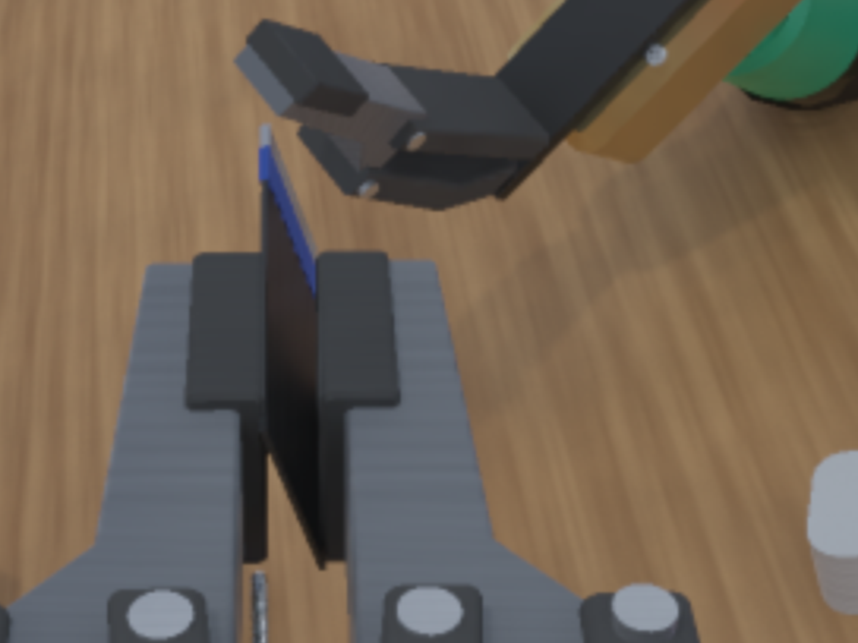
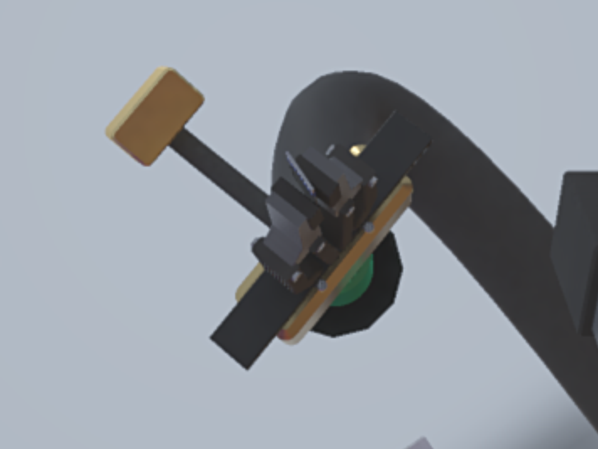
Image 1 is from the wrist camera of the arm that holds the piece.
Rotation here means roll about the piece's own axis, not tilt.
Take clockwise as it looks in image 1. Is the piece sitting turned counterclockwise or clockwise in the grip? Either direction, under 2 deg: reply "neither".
Counterclockwise

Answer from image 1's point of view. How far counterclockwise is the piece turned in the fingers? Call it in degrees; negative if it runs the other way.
17

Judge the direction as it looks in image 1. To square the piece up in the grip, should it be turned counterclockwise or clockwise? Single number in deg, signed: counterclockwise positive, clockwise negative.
-17

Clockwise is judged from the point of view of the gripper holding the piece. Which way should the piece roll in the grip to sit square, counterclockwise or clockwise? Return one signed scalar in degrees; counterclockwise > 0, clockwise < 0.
-17
